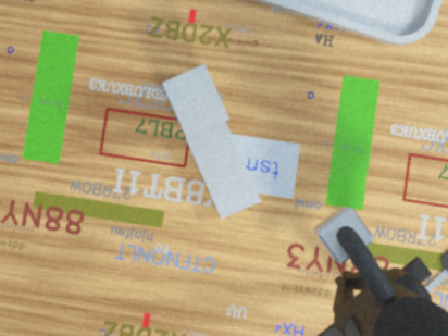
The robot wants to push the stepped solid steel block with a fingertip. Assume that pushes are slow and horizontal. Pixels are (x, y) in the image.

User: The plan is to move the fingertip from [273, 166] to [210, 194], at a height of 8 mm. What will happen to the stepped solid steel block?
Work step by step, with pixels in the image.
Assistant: In the image, it goes mostly left.
The center of mass is at [202, 121].
The push's line passes below the center of mass.
Pushing left, below the center of mass, turns it clockwise.
Answer: It slides, and turns clockwise by about 30° (seen from above).
